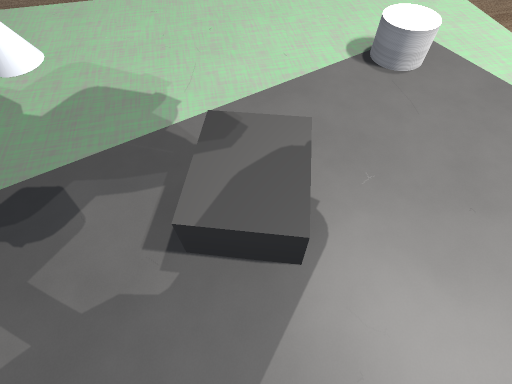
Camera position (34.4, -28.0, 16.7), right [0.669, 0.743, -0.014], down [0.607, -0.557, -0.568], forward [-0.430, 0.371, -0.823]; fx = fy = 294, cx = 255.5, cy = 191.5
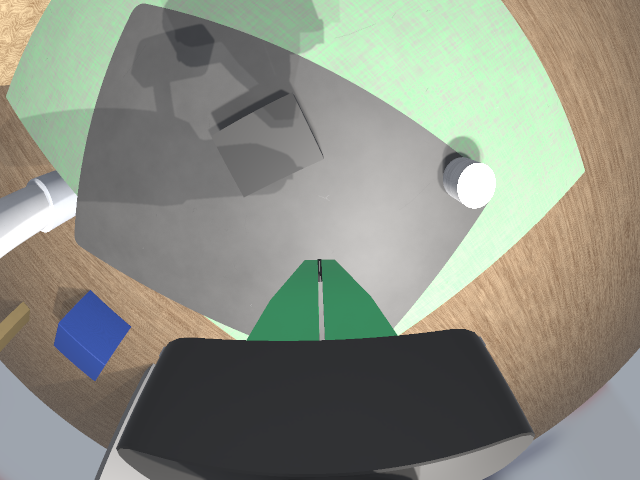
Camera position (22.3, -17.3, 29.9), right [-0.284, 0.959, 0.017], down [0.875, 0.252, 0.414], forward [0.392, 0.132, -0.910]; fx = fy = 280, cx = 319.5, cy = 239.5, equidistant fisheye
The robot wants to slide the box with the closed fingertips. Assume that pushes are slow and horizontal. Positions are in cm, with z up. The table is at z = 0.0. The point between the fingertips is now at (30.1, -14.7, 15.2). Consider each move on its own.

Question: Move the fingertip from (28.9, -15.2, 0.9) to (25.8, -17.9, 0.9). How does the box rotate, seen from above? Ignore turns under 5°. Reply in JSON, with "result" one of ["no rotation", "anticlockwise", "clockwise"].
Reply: {"result": "anticlockwise"}

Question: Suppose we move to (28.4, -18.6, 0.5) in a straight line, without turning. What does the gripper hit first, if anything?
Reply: The box

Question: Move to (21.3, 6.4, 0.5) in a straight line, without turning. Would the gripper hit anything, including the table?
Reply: Yes

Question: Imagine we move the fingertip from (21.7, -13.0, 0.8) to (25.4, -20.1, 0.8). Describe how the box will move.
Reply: It slides along with almost no turn.

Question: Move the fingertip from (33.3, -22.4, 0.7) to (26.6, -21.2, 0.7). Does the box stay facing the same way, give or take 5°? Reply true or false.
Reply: true

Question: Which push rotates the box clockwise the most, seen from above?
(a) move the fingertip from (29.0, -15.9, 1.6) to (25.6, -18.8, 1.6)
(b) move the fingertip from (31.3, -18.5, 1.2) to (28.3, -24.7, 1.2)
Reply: (b)
